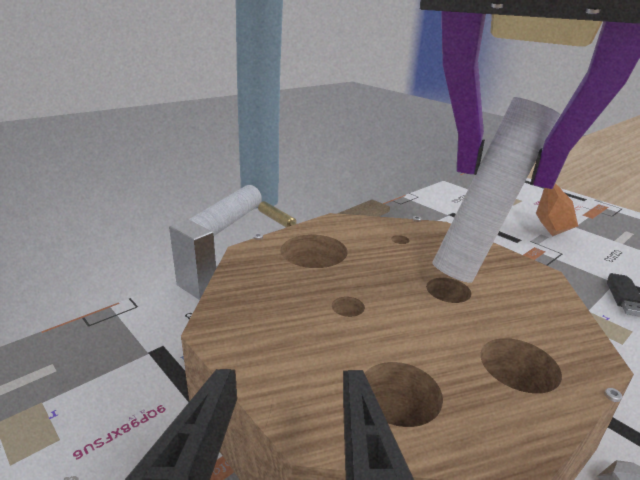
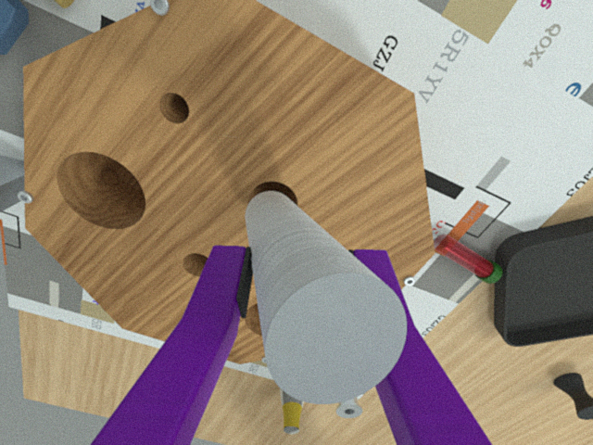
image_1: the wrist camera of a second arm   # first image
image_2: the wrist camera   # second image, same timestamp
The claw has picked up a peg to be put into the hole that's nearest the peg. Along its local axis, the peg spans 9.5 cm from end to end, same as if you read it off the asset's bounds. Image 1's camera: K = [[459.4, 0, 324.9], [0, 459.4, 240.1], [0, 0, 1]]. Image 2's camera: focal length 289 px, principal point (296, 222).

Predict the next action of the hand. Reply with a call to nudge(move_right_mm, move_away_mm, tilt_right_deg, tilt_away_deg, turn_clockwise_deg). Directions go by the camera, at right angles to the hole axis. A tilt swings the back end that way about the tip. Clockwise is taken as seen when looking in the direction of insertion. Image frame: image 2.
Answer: nudge(0.0, 0.0, -9, 20, 0)
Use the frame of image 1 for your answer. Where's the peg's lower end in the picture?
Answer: (452, 271)
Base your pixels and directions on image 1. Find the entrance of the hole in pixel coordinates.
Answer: (448, 289)
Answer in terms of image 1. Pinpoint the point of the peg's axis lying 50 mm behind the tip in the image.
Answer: (494, 189)
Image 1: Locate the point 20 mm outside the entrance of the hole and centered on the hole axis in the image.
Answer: (454, 259)
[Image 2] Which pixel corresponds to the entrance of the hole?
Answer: (273, 204)
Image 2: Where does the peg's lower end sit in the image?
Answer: (270, 216)
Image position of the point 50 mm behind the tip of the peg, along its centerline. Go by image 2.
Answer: (289, 250)
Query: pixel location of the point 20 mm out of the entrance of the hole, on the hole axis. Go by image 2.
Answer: (269, 224)
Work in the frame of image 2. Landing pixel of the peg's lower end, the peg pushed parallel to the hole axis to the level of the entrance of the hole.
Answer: (273, 204)
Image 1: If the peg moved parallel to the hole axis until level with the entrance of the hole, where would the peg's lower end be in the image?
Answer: (448, 289)
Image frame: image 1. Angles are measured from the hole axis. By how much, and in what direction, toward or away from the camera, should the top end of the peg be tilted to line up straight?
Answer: 16° toward the camera
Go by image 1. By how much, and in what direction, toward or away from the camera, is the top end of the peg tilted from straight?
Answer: 16° away from the camera
